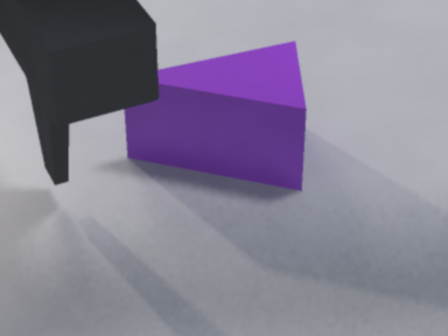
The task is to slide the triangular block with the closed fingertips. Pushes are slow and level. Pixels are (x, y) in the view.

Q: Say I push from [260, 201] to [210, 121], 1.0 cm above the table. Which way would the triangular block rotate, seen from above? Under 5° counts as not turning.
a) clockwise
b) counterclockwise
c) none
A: a
